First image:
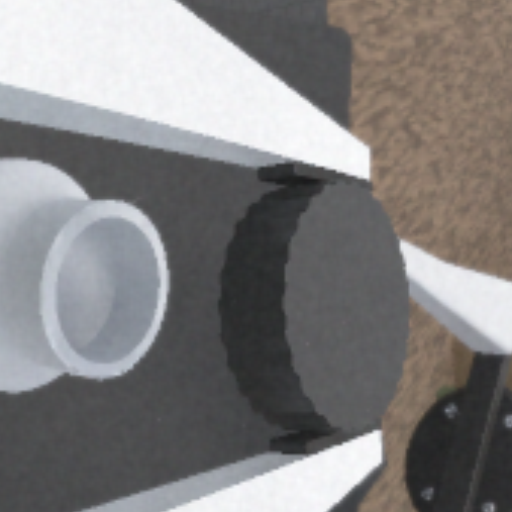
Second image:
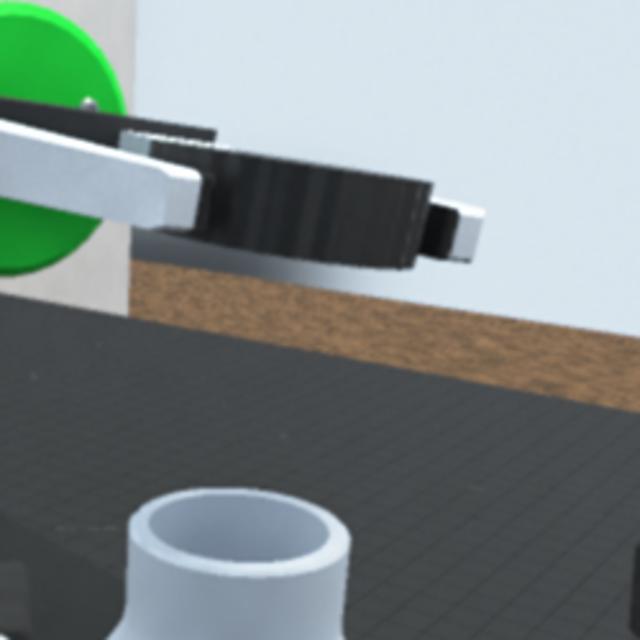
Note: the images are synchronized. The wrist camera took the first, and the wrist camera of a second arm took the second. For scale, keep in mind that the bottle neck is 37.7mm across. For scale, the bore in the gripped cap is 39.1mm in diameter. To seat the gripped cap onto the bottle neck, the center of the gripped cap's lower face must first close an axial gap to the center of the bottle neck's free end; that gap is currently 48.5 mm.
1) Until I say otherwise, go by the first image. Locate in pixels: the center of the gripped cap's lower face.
(295, 308)
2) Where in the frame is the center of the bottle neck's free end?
(110, 290)
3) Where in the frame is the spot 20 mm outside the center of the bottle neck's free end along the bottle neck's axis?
(174, 300)
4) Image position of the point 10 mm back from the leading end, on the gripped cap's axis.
(341, 306)
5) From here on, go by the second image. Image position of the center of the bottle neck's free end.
(238, 526)
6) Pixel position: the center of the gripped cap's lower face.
(274, 243)
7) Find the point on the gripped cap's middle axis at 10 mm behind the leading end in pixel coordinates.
(287, 178)
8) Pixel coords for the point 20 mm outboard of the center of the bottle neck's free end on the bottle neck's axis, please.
(245, 415)
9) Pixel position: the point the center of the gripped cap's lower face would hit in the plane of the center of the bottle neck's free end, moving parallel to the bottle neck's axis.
(252, 529)
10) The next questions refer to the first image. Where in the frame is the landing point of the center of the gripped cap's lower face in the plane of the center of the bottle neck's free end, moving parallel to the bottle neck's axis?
(118, 283)
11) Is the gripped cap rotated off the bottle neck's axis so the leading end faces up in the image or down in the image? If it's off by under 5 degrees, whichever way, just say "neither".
Down
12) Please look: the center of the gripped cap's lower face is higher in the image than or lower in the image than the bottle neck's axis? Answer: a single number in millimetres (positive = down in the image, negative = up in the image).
-2
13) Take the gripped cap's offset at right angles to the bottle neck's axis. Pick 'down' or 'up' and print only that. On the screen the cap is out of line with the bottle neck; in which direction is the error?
up
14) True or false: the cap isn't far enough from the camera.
False
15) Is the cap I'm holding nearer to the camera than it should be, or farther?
It's farther than it should be.
